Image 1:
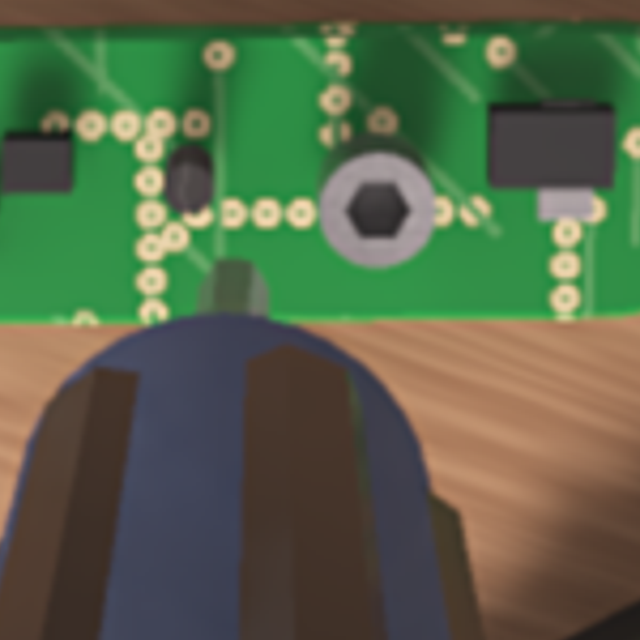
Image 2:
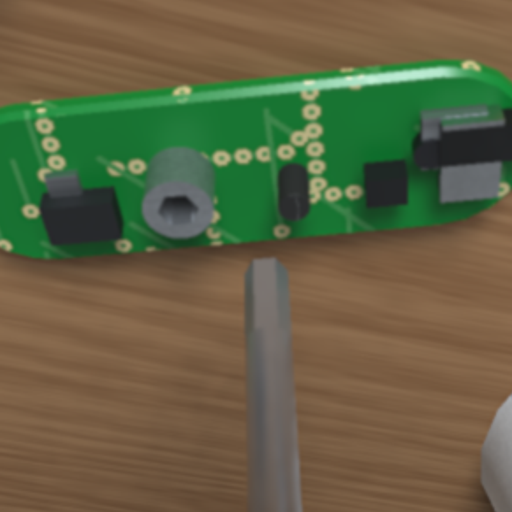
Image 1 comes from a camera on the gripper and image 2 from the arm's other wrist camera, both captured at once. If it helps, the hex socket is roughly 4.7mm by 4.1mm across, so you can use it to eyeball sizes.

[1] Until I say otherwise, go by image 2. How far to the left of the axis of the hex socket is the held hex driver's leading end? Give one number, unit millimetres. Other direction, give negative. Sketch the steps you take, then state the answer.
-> Tip at (265, 271), hex socket at (178, 210)
Gap along the axis ≈ 12.9 mm
Pushed straight in, it lands at (265, 192)
Its miss has a component of 86.4 px to the right
Scale that way ≈ 9.06 px/mm
Offset = 86.4 / 9.06 = 9.5 mm
Answer: -9.5
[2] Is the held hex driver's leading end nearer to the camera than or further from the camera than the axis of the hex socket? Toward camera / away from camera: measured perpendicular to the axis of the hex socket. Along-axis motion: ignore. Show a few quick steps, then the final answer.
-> Image 2: tip at (265, 271), hex socket at (178, 210)
Image 1: tip at (233, 287), hex socket at (378, 210)
Let g be the gap along the axis, d the offset away from image 2's camera, and s the offset to the right in image 2
s ≈ 9.5 mm
In image 2 it looks 5.2 mm out along the axis: 0.63 g + 0.78 d - 0.05 s = 5.2
In image 1 it looks 2.7 mm out along the axis: 0.27 g - 0.89 d - 0.37 s = 2.7
Solving: g = 12.8 mm, d = -3.1 mm
Answer: nearer
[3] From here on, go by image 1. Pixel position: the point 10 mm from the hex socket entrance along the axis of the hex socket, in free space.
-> (387, 252)
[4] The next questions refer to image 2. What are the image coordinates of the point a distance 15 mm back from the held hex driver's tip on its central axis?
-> (269, 382)
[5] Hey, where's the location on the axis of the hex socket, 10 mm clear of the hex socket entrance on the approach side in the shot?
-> (173, 270)
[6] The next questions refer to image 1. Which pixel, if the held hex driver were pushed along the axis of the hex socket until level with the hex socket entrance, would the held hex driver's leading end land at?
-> (232, 231)
